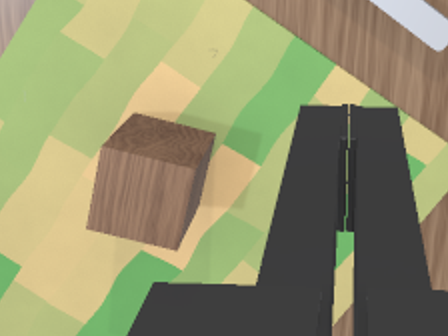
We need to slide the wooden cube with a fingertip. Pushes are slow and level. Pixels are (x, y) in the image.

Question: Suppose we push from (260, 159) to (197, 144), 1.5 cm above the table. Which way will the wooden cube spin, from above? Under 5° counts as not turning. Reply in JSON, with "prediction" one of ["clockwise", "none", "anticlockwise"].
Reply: {"prediction": "anticlockwise"}
